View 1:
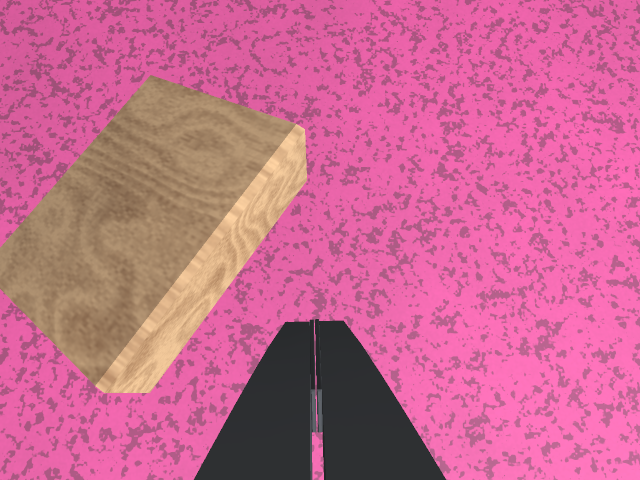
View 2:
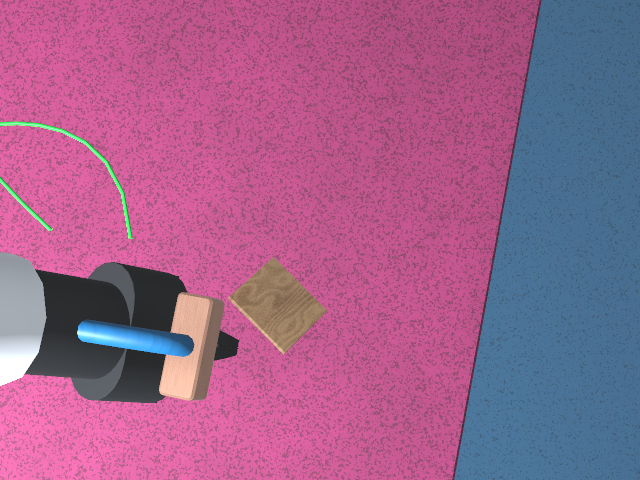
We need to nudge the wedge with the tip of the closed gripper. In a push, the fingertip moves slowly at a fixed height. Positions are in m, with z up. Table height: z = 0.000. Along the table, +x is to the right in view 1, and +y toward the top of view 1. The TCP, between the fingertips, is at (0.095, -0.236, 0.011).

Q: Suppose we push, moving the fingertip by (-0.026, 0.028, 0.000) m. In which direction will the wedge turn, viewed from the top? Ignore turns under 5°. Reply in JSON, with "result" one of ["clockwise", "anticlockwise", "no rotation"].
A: {"result": "anticlockwise"}

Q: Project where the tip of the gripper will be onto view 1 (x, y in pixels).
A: (196, 205)
